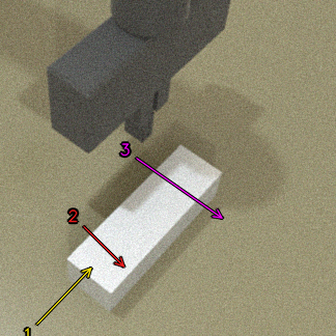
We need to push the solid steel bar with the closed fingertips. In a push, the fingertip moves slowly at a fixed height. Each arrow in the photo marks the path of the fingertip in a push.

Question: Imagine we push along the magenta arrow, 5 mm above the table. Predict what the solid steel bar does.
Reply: It slides, and turns clockwise by about 45° (seen from above).
